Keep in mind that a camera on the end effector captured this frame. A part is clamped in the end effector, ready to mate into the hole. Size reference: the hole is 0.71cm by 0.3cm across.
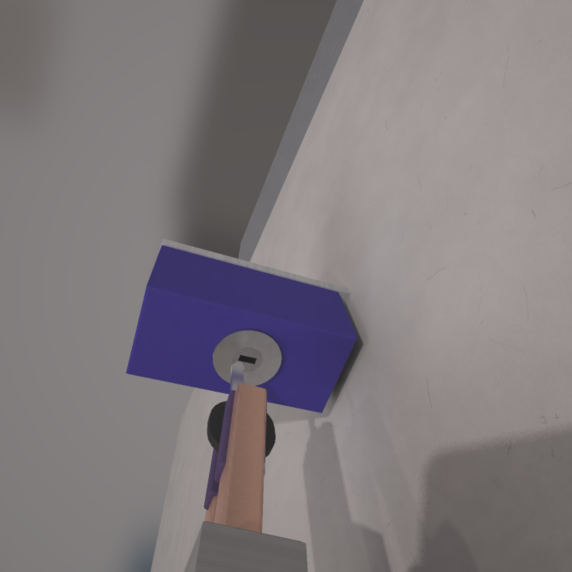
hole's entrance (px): (247, 359)
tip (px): (238, 363)
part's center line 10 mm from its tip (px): (239, 380)
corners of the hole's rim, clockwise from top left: (240, 354), (256, 358), (254, 364), (238, 360)
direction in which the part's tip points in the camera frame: [-0.11, -0.49, 0.86]
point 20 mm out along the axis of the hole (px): (248, 391)
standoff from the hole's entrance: 6.6 mm
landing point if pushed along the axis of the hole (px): (238, 354)
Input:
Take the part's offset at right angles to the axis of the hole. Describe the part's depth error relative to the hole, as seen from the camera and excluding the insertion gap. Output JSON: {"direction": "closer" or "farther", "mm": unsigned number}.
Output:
{"direction": "closer", "mm": 2.7}
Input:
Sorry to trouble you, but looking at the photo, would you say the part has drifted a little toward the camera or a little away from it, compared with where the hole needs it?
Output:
toward
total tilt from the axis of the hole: 3°
